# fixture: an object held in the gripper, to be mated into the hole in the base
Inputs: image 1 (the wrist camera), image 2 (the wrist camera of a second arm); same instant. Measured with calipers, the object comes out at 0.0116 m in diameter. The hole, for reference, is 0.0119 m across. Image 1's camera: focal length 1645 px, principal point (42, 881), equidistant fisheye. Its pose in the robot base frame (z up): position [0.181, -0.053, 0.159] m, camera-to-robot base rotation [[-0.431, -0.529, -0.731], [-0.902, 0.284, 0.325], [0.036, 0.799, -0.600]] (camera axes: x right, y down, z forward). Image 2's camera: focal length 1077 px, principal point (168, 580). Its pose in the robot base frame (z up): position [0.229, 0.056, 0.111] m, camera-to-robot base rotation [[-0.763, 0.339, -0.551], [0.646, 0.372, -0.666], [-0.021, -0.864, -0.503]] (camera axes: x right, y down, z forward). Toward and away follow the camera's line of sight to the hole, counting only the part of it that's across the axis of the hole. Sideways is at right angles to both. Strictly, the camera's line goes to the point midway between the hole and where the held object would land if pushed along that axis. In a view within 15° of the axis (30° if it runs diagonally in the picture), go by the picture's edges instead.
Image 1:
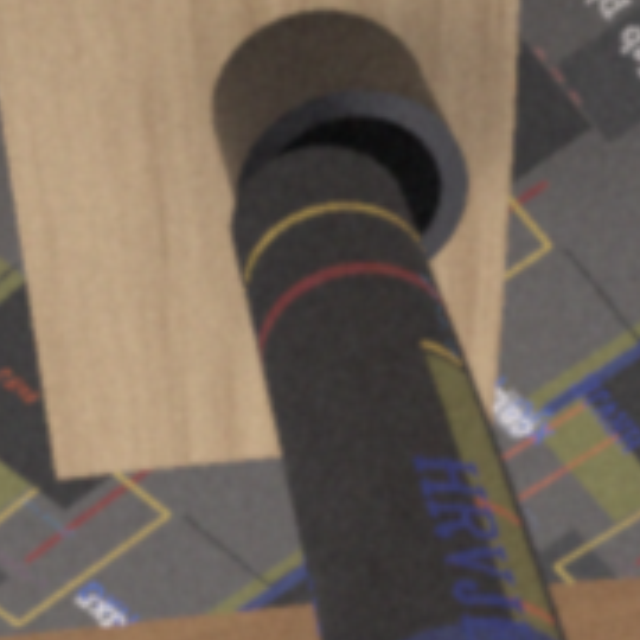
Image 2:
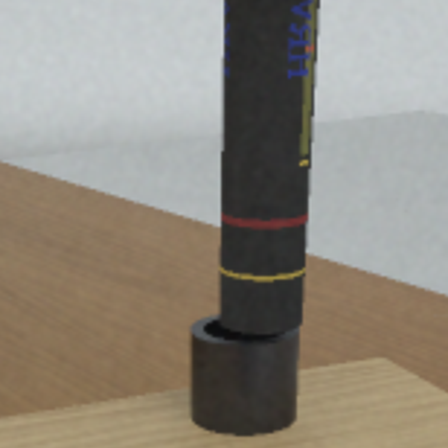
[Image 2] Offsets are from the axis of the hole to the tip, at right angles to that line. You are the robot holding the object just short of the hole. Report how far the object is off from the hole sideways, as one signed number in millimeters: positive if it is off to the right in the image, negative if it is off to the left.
+2.2 mm

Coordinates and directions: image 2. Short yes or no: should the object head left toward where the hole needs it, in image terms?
Yes

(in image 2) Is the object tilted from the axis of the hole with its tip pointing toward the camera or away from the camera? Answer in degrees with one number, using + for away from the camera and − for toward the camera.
-0.2

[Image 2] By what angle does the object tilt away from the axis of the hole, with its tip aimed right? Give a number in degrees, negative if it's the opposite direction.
-0.7

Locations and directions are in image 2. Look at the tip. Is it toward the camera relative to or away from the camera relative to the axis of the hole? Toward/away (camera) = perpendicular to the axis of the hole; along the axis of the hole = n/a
Toward
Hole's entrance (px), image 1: (353, 194)
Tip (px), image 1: (318, 223)
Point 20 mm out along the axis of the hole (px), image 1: (416, 368)
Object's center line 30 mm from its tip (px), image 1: (409, 525)
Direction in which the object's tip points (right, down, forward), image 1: [-0.04, -0.81, 0.59]
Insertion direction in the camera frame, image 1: [-0.04, -0.80, 0.60]
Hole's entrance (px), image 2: (245, 328)
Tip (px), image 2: (260, 321)
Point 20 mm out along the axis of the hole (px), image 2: (247, 180)
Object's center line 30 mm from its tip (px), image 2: (268, 86)
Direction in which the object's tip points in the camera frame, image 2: [0.01, 0.87, 0.50]
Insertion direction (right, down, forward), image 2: [0.02, 0.86, 0.50]
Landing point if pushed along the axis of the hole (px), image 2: (260, 332)
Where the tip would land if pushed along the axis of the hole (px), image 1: (314, 212)

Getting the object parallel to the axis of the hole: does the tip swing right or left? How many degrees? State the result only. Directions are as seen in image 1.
Left, 0.3°

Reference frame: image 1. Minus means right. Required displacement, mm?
-2.8 mm

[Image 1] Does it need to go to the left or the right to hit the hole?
right

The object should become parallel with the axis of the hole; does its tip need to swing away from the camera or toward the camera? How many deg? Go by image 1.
Away, 0.7°
